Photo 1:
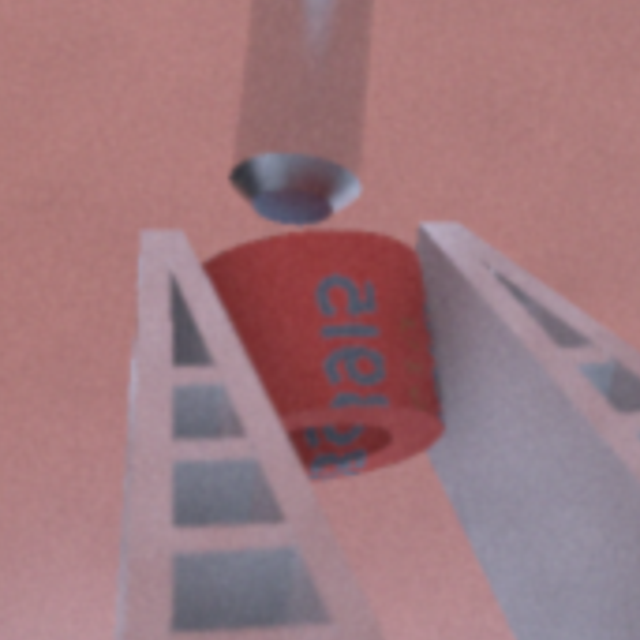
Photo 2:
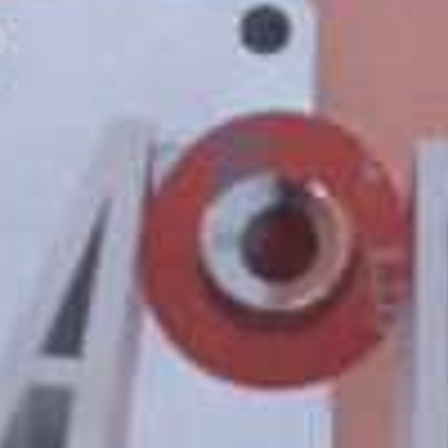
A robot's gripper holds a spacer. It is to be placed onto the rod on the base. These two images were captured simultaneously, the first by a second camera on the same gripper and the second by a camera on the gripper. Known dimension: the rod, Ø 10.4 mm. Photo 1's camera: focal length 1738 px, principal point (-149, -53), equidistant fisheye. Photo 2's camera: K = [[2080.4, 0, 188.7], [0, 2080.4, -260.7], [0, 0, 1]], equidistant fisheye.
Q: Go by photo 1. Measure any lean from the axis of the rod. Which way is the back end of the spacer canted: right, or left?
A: It's canted right.
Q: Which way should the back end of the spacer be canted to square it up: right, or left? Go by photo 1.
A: It should be canted left.
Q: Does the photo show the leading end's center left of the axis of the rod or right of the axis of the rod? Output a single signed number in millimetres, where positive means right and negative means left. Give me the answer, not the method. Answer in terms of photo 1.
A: 1
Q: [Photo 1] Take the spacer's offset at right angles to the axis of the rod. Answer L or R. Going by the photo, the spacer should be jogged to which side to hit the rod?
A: L
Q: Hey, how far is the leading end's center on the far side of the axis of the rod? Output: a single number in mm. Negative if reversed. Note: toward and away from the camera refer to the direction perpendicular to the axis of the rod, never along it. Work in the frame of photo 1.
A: 1
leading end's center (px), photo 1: (299, 278)
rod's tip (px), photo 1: (292, 207)
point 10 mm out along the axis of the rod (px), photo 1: (278, 326)
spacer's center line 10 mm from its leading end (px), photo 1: (313, 401)
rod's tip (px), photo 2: (279, 245)
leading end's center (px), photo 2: (277, 235)
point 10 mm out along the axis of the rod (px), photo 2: (308, 259)
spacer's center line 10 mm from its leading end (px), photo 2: (275, 250)
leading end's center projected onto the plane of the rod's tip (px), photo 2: (262, 228)
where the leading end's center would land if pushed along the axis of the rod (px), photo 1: (305, 217)
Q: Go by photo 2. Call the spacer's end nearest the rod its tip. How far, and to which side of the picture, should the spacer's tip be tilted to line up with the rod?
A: 13° to the left
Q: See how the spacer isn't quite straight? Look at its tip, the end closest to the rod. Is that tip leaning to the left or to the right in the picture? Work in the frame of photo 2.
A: Right
